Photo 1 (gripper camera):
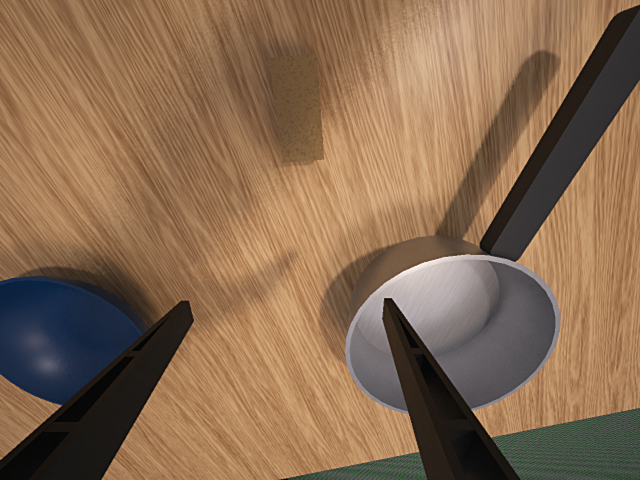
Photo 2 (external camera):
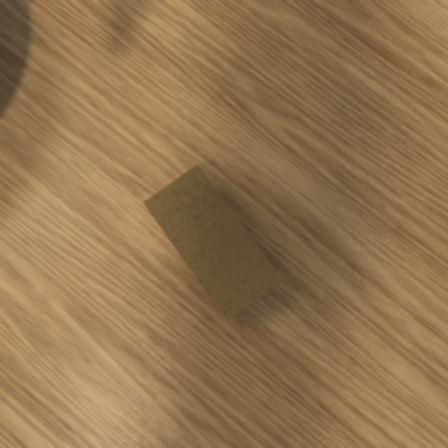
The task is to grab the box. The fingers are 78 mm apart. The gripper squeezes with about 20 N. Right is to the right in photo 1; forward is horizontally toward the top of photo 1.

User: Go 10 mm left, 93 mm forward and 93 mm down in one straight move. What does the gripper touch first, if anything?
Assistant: Nothing
